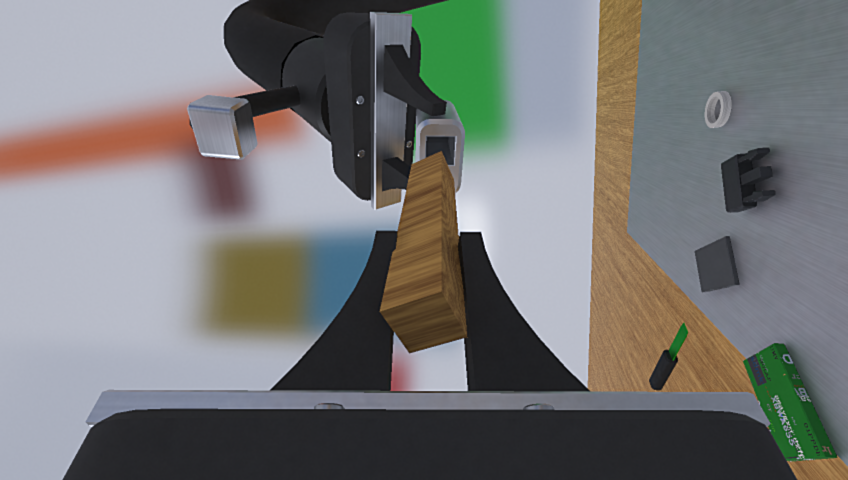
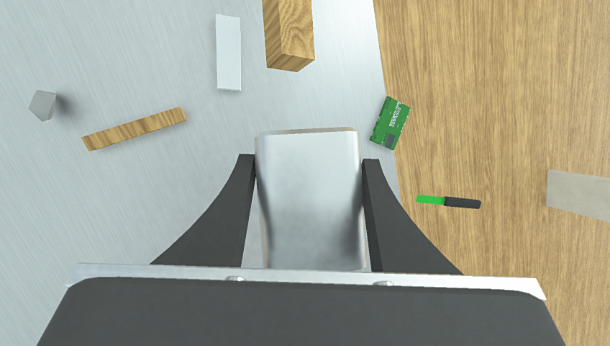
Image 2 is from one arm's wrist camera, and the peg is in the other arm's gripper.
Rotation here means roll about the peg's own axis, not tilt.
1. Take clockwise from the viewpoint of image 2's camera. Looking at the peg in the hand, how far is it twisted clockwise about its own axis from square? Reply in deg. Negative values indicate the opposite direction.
26
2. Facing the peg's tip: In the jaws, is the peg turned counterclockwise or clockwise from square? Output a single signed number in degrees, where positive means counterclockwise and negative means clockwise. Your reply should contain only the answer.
-26
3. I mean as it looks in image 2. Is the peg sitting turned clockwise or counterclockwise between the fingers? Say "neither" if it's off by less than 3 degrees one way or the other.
Clockwise
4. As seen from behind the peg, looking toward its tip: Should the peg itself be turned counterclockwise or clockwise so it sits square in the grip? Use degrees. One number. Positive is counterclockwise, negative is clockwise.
-26
